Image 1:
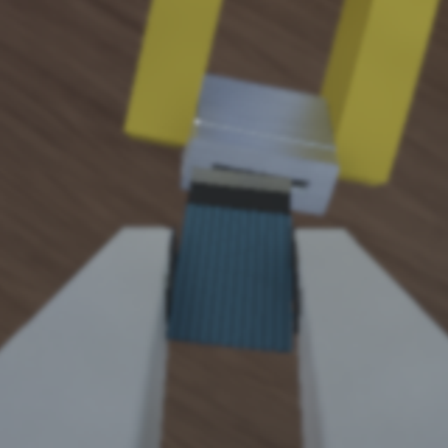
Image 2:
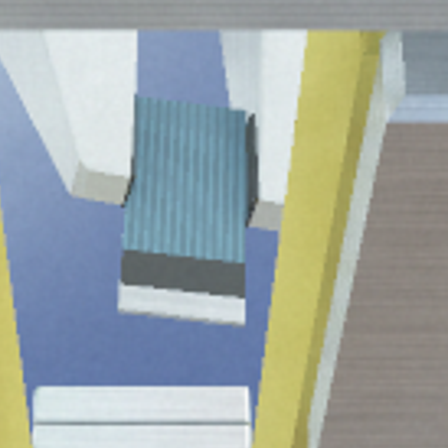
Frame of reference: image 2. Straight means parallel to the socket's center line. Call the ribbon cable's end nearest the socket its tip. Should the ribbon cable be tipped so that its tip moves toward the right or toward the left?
Its tip should move toward the right.
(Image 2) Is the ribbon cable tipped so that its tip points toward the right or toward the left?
Its tip points toward the left.
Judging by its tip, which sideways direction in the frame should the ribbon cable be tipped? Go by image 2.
Right
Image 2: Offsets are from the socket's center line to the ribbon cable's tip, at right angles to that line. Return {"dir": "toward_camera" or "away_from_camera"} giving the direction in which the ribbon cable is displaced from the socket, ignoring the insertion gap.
{"dir": "toward_camera"}
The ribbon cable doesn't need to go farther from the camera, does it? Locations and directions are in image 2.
Yes, it does.
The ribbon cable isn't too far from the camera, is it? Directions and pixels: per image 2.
No, it isn't.
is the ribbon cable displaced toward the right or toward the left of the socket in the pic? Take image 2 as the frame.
toward the right
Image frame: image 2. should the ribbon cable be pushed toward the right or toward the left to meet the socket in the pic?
toward the left
